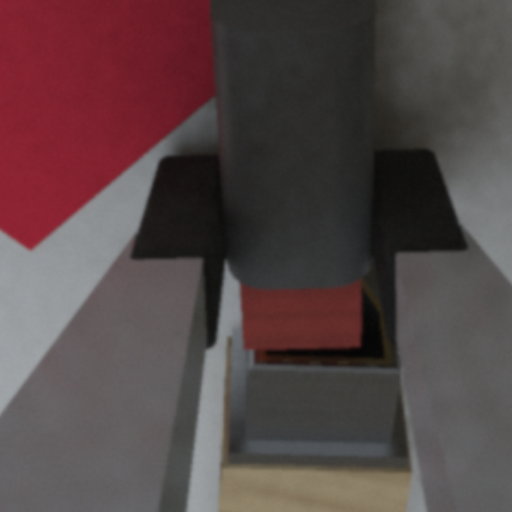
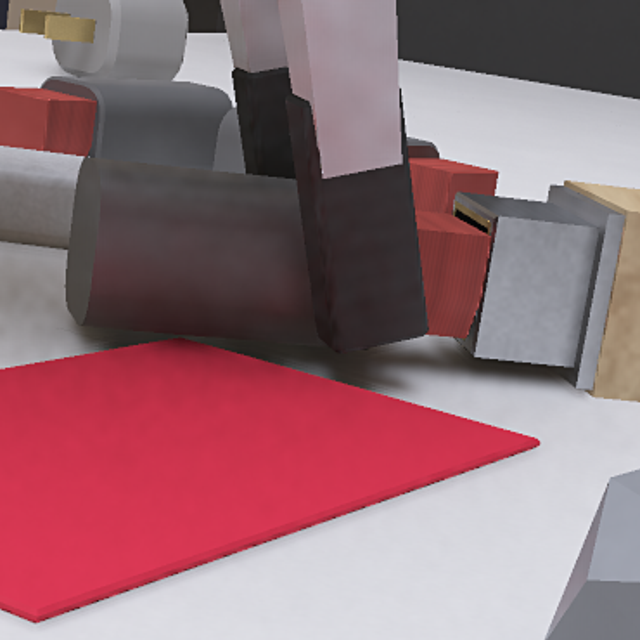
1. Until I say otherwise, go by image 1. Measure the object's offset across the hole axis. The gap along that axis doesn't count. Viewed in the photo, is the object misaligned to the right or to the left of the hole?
Left
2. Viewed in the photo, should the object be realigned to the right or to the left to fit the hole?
Right
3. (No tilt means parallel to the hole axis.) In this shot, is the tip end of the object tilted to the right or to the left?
It's tilted to the right.
